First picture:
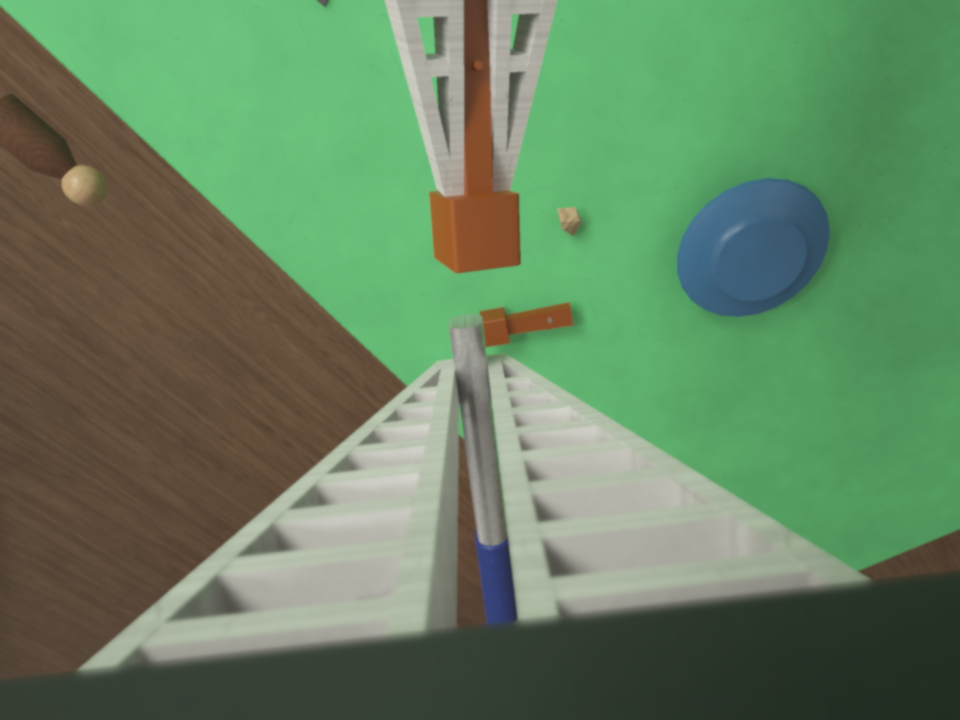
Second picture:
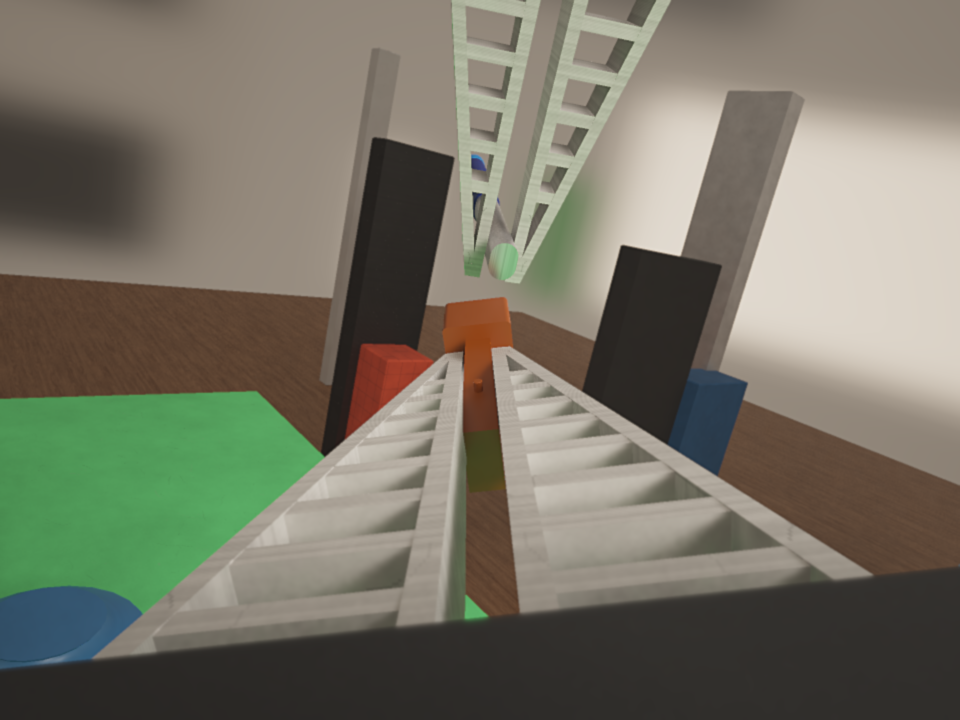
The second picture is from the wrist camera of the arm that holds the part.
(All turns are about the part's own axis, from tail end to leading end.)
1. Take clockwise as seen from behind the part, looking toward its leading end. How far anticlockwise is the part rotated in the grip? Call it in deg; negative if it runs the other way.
0
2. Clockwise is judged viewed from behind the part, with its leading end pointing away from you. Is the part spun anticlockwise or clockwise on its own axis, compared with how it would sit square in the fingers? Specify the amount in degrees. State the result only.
0 degrees
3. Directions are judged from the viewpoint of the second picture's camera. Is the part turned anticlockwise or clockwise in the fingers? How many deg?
0 degrees
